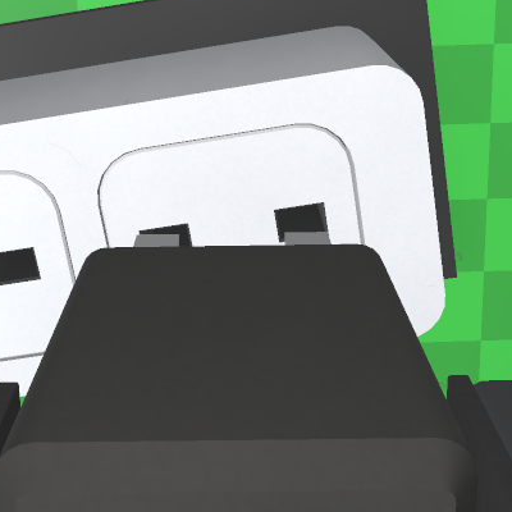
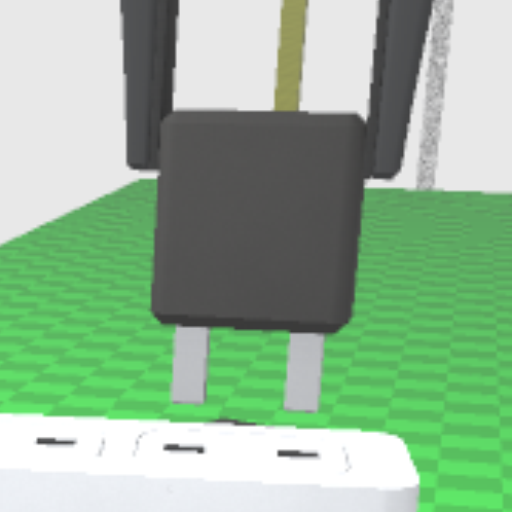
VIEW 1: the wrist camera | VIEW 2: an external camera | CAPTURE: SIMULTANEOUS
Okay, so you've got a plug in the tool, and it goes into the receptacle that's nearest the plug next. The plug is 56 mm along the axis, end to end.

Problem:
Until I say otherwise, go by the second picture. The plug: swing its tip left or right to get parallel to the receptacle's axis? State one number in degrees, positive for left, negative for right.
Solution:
0

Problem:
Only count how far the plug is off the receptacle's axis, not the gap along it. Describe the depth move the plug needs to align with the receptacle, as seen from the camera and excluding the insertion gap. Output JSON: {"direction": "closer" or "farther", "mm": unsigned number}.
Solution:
{"direction": "closer", "mm": 2.2}

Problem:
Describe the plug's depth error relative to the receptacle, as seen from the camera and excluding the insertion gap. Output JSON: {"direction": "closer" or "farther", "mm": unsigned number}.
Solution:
{"direction": "farther", "mm": 2.2}

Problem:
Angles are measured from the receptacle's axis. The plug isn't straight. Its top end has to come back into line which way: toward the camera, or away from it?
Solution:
toward

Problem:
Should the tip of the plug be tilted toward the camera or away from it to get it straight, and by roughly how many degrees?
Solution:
Away from the camera, 3°

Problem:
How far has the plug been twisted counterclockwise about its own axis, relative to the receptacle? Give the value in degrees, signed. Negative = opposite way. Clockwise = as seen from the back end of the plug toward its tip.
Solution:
-8

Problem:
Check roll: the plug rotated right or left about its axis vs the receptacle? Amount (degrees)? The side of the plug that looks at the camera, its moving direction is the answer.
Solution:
Left, 8°
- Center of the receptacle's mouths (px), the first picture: [233, 232]
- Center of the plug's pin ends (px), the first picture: [232, 244]
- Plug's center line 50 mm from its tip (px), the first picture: [234, 498]
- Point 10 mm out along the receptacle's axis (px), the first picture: [234, 263]
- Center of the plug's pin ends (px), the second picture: [244, 407]
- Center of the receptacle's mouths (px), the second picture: [241, 451]
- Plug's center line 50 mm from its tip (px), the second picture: [263, 143]
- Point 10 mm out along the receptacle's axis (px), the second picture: [245, 401]
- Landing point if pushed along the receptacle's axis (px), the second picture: [241, 448]
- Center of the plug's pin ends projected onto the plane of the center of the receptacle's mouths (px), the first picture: [231, 220]

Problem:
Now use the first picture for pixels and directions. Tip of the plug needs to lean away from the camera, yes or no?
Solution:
No

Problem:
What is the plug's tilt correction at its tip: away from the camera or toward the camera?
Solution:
The tip needs 3° toward the camera.
